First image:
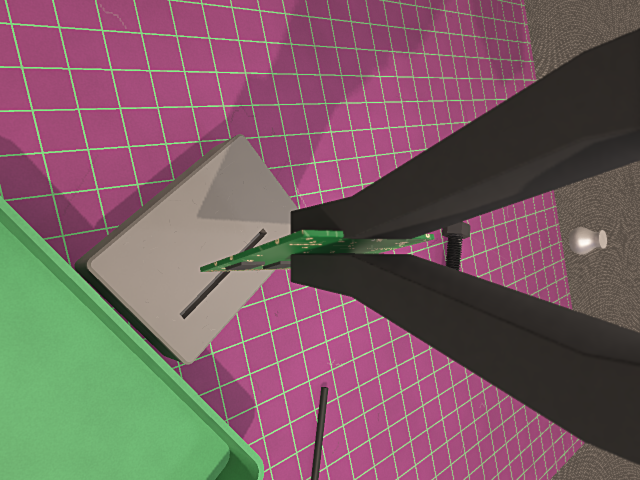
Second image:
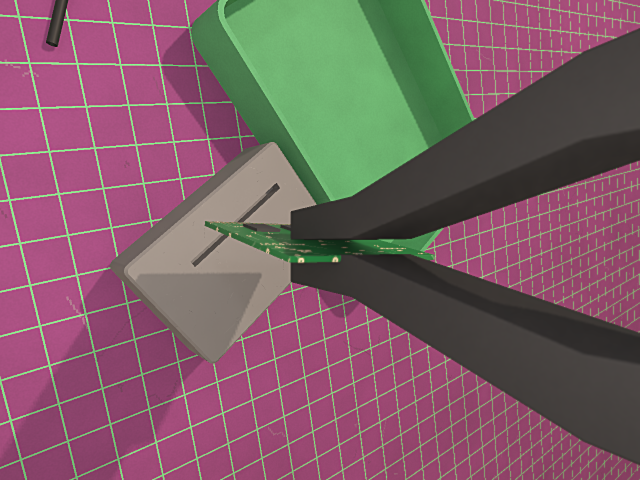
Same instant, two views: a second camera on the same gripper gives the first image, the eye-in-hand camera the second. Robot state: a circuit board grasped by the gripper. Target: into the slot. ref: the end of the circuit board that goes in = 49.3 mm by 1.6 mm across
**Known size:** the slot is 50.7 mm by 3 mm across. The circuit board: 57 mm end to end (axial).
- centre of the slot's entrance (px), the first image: (226, 270)
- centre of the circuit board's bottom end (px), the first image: (264, 267)
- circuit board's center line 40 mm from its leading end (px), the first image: (336, 247)
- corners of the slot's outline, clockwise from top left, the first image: (263, 227), (267, 233), (184, 319), (179, 314)
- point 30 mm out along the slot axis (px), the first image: (263, 269)
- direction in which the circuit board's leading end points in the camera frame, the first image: [-0.62, 0.19, 0.76]
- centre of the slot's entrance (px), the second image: (237, 222)
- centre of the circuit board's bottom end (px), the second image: (270, 225)
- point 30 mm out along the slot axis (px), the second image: (274, 224)
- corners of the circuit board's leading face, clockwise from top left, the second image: (206, 221), (325, 225), (324, 229), (205, 225)
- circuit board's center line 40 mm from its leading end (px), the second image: (333, 246)
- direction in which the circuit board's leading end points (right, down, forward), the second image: [-0.55, -0.19, 0.81]
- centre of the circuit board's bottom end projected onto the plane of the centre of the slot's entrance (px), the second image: (235, 224)
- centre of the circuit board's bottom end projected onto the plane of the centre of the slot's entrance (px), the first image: (228, 269)

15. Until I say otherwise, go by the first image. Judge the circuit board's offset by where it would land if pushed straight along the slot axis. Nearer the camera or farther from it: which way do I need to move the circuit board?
Nearer the camera.

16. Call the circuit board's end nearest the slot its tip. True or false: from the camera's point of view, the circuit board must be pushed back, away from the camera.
False

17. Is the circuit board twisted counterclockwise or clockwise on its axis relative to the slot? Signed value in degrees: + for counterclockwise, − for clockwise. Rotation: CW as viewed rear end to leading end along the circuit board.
-42

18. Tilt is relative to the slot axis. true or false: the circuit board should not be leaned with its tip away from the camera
false

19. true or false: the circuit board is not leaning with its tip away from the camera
true

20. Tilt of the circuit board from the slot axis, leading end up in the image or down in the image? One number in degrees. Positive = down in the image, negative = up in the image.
8

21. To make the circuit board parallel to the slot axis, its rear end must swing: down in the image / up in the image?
down
